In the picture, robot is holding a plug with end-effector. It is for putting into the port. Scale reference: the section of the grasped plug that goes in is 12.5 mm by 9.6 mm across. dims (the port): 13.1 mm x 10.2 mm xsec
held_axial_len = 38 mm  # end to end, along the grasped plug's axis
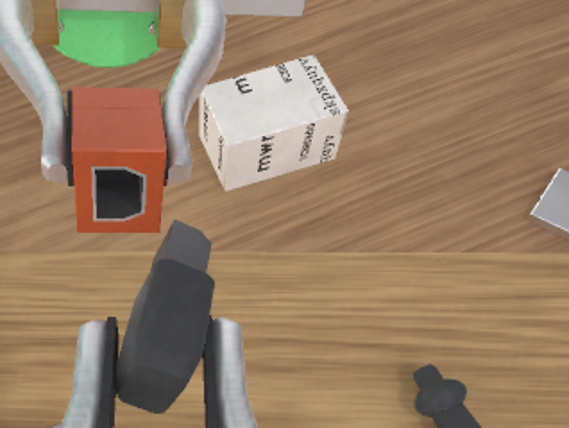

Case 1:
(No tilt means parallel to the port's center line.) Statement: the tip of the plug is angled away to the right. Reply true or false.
true
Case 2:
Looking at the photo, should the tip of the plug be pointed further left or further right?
It should be pointed further left.
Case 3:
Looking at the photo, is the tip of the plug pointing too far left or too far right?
It's pointing too far right.
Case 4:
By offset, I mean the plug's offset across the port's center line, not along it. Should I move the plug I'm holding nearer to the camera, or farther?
I should move it nearer.
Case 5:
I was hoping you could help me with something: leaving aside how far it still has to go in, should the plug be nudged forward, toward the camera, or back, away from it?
forward
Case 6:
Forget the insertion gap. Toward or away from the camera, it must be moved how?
Toward the camera
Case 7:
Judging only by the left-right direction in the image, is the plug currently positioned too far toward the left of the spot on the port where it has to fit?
No
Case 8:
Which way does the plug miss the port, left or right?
right
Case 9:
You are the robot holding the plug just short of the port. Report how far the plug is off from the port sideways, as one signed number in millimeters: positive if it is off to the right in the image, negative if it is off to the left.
+12.9 mm
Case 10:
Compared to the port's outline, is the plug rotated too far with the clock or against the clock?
with
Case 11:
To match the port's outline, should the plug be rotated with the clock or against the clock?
against
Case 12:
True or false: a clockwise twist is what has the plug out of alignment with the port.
True
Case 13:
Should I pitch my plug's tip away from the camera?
No.
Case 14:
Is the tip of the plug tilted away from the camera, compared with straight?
Yes
